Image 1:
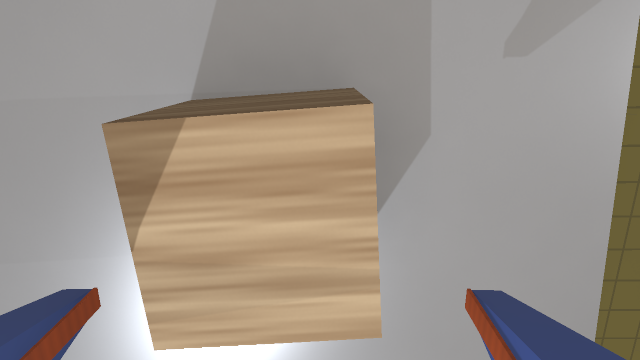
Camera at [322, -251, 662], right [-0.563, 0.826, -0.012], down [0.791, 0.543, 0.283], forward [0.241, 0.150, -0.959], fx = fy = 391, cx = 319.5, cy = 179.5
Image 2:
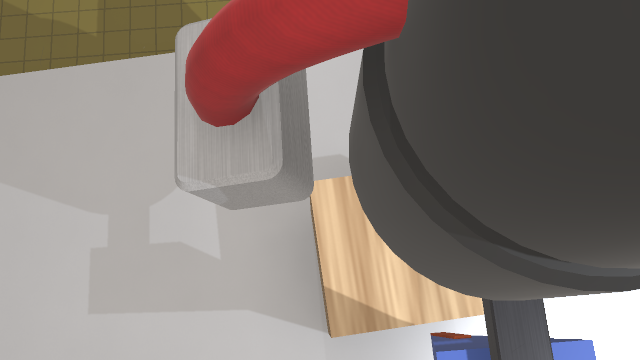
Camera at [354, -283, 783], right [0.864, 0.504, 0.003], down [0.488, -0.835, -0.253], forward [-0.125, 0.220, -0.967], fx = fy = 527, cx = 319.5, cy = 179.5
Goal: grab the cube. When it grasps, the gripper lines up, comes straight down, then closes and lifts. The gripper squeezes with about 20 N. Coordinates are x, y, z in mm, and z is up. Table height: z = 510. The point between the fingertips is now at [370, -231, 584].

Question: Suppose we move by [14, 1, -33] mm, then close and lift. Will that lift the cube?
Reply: Yes.

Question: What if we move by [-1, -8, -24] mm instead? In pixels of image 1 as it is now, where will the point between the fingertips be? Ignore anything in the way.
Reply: [270, 232]
